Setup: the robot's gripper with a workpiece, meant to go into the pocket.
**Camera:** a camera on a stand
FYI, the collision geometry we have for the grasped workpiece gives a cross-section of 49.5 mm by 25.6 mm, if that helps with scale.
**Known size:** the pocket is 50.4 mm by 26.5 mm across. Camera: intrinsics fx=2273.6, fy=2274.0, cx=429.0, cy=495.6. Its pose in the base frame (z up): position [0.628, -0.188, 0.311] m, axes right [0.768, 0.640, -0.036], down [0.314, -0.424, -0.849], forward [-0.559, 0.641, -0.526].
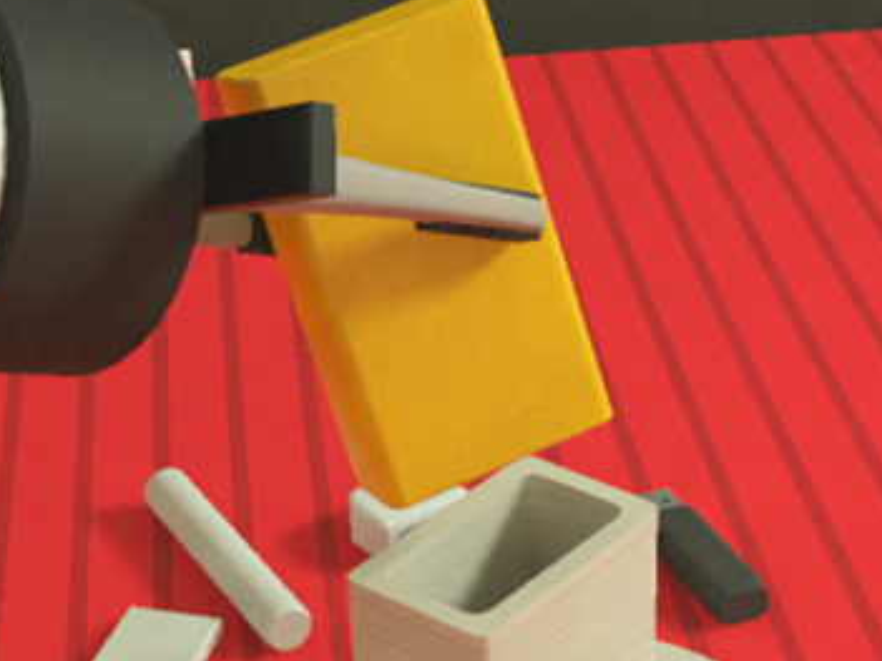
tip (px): [485, 453]
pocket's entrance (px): [505, 540]
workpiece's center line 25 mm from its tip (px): [447, 338]
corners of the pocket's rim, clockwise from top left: [377, 574], [529, 470], [629, 508], [479, 619]
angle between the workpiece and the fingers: 64°
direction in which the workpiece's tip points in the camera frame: [0.31, 0.90, 0.32]
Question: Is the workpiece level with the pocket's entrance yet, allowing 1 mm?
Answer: no
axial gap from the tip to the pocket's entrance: 21.2 mm
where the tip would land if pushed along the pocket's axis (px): [487, 541]
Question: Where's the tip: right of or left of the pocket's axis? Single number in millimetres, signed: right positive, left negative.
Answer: -3.6
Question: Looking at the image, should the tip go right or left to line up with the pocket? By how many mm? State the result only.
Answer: 3.6 mm right
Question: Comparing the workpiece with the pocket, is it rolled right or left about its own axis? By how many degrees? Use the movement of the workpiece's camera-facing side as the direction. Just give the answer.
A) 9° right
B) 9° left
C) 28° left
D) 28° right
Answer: C
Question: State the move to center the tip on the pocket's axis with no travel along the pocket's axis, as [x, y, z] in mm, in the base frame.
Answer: [2.7, 2.5, 0.0]
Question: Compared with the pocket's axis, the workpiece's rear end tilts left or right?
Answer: left
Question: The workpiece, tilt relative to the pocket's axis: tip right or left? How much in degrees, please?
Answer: 16° right
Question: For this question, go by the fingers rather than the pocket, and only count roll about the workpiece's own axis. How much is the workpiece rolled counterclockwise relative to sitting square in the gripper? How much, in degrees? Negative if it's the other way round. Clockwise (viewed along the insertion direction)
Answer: -31
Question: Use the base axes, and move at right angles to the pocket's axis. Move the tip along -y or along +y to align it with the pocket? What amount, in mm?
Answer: 2.5 mm +y
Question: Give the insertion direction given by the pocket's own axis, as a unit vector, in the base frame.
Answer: [0.00, 0.00, -1.00]
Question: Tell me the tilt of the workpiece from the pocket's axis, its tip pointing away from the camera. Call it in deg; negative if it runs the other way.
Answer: -12
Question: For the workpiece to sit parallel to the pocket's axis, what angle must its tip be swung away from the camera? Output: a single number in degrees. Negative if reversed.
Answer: 12
